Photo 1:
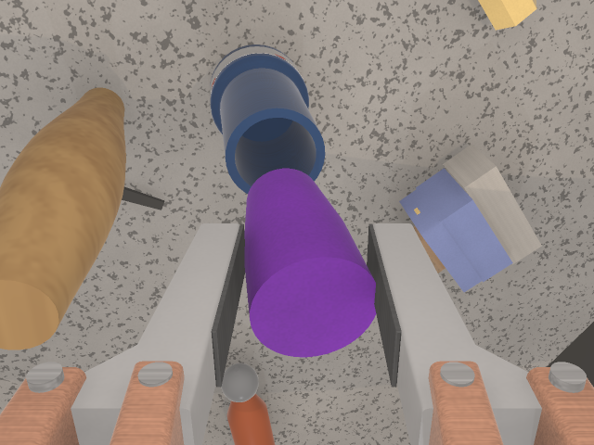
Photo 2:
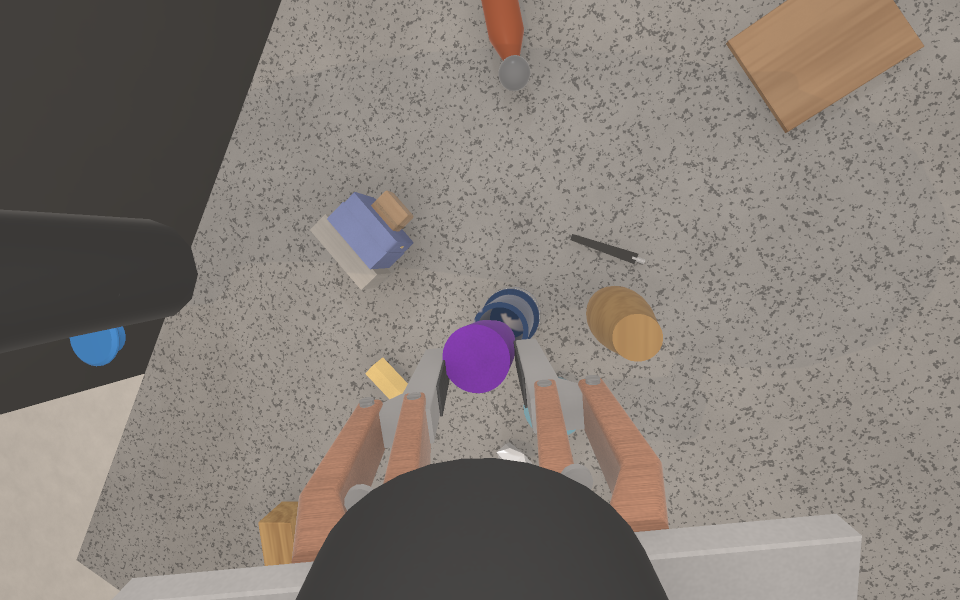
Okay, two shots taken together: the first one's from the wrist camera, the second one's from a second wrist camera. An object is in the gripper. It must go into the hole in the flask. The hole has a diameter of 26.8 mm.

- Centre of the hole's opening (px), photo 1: [275, 156]
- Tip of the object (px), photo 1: [283, 201]
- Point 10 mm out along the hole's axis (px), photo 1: [279, 169]
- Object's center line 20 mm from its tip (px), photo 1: [295, 241]
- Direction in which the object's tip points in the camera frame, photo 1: [-0.19, -0.54, 0.82]
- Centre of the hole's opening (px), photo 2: [500, 330]
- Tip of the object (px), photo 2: [495, 340]
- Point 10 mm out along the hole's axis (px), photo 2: [497, 333]
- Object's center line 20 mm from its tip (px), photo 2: [487, 347]
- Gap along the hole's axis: 30.3 mm
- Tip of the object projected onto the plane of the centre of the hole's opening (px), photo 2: [502, 330]
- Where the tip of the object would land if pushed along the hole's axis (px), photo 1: [270, 156]
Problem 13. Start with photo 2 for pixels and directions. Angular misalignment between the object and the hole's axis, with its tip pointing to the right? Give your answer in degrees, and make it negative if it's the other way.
1.2
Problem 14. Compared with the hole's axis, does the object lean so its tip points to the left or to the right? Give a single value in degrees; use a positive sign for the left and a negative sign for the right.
-1.2
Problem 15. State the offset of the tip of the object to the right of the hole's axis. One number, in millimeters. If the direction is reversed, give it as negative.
1.7
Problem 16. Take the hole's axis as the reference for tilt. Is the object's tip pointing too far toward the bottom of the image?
Yes
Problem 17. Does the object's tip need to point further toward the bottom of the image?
No
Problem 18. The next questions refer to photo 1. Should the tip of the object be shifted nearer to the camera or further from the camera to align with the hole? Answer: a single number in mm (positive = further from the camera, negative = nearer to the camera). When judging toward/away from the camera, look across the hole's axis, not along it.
0.5
